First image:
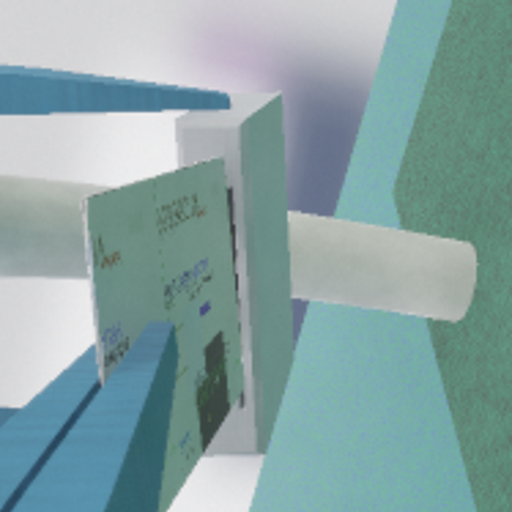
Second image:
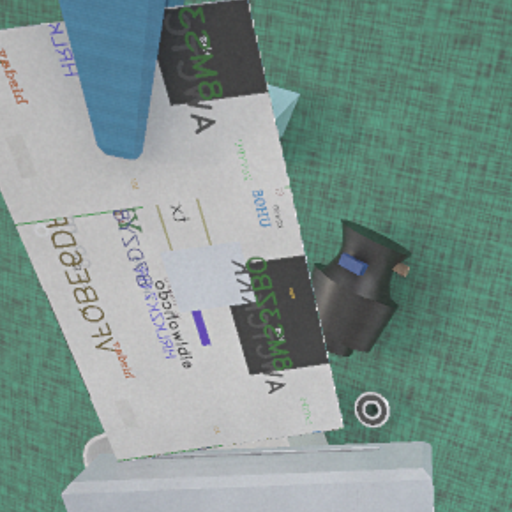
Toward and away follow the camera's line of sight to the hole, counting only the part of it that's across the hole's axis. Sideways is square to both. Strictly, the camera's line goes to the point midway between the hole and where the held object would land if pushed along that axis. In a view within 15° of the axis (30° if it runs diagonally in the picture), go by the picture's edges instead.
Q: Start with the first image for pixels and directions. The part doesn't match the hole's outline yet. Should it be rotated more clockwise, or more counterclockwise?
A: It should be rotated more clockwise.
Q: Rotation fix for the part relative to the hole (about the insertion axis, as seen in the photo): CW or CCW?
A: CW
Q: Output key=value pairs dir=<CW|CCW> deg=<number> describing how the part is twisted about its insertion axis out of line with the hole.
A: dir=CCW deg=3
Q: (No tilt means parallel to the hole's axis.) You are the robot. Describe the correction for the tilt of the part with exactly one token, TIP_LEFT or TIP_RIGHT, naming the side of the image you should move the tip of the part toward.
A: TIP_LEFT
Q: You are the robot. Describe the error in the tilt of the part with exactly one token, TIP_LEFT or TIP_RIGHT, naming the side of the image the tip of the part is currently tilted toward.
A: TIP_RIGHT
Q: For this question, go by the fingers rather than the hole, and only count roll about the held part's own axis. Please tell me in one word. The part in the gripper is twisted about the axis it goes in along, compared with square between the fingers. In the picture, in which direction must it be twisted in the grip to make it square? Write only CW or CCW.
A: CW
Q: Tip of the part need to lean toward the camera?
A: Yes
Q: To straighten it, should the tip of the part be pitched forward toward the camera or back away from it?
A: The tip should be pitched forward toward the camera.
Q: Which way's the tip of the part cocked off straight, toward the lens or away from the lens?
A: Away
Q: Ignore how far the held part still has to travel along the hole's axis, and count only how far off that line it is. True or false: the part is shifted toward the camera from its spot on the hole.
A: True
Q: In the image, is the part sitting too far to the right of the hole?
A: No
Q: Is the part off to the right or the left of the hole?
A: It's off to the left.
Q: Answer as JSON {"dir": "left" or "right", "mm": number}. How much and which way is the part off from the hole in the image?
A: {"dir": "left", "mm": 4.0}
